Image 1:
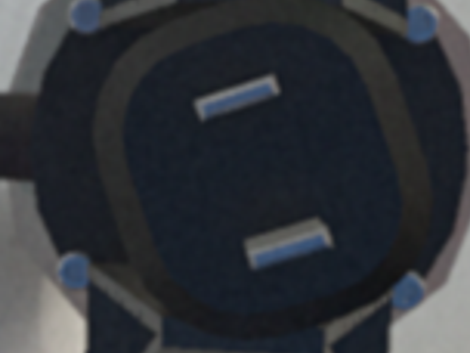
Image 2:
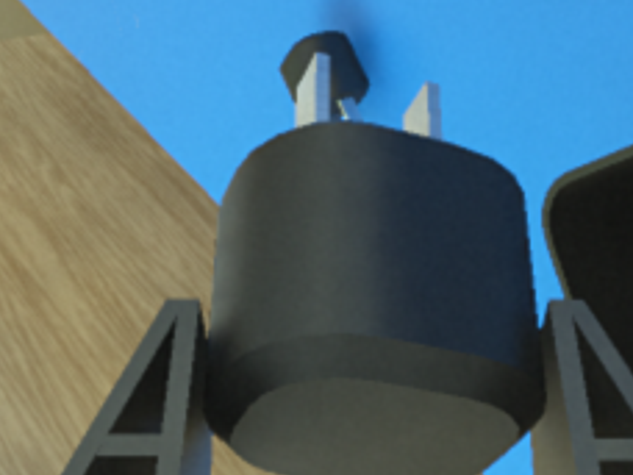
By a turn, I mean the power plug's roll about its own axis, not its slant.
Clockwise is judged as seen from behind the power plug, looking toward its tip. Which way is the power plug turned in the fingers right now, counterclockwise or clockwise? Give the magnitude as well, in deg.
Clockwise, 21 deg

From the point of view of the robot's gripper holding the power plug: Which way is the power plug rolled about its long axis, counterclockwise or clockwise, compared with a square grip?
Clockwise

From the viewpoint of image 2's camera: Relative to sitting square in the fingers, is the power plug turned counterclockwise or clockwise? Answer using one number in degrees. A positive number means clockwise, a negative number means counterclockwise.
21

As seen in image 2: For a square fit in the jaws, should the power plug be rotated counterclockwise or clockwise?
Counterclockwise

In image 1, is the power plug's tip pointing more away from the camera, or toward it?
Toward
